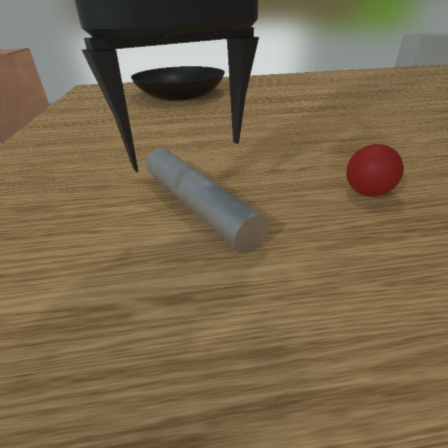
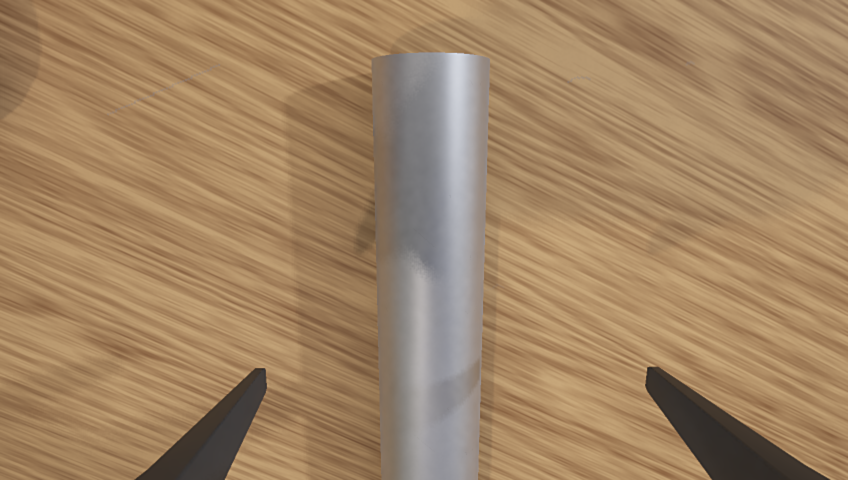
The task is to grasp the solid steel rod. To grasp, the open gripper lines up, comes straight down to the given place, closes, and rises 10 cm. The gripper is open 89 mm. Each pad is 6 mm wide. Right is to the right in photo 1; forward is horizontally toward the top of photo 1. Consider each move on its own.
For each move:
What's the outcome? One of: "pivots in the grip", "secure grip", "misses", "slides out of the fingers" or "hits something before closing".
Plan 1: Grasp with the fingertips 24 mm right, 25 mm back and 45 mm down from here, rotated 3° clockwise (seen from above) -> pivots in the grip
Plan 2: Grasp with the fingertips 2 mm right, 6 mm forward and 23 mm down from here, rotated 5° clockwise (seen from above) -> slides out of the fingers
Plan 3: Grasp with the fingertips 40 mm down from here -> secure grip
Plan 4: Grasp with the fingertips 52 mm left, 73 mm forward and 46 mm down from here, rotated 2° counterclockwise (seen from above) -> misses
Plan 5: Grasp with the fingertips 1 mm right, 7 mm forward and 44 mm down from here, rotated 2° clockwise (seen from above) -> secure grip
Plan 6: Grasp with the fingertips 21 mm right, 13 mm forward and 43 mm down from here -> secure grip
